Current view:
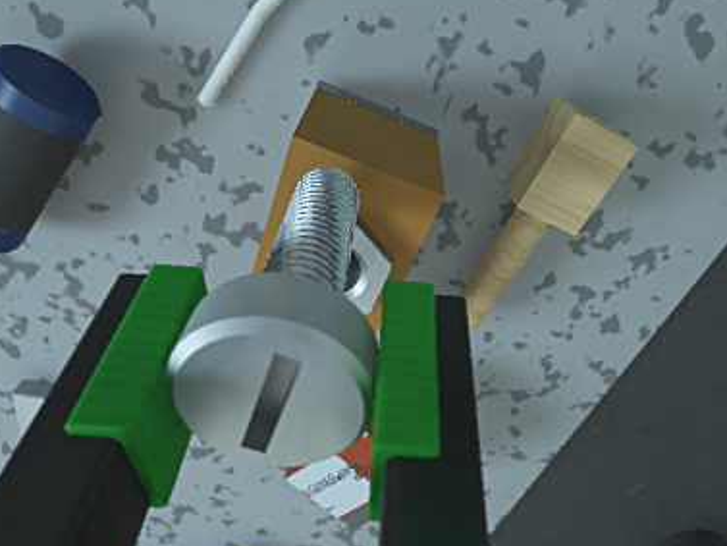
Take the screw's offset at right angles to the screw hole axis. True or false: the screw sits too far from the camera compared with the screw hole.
False
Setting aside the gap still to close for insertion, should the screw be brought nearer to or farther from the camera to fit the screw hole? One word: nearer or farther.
farther
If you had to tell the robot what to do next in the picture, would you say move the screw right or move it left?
I'd say move it right.
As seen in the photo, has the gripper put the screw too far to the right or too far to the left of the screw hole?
It has put it too far to the left.
